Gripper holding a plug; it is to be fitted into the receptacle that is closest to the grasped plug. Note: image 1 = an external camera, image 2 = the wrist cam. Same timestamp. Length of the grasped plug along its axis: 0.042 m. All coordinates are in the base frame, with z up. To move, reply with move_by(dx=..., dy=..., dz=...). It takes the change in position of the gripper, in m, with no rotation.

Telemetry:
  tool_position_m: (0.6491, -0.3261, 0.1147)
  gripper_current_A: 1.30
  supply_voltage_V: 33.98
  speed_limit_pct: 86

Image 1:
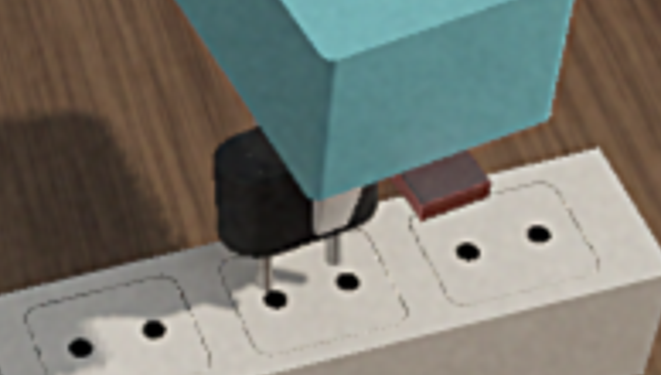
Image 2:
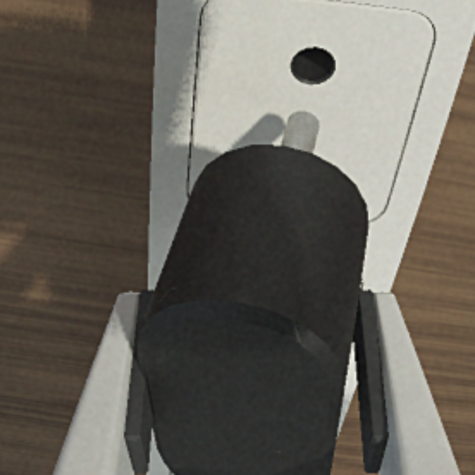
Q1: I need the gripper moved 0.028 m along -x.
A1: move_by(dx=-0.0280, dy=0.0000, dz=0.0000)
